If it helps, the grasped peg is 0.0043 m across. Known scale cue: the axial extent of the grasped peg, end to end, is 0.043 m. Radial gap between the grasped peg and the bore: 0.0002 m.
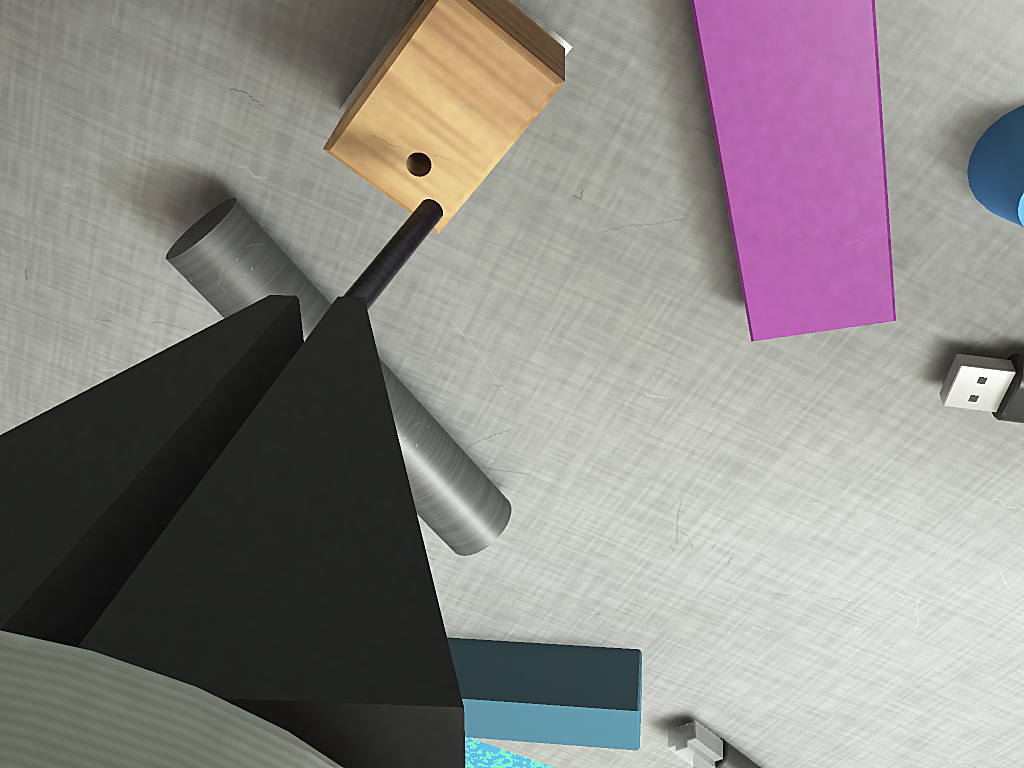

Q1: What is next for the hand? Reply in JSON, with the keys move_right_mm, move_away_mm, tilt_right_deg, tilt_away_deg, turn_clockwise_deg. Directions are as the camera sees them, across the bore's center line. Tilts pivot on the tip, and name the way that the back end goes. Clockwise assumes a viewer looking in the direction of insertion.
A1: {"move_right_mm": -4.5, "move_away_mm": -2.2, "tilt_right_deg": 15, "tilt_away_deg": -17, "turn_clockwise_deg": 0}
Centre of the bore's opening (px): (418, 164)
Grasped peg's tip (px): (431, 209)
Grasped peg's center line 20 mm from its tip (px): (377, 276)
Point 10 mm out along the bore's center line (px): (411, 185)
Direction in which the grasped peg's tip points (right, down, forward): [0.38, -0.65, 0.66]
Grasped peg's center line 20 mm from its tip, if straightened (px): (417, 260)
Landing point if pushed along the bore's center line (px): (439, 183)
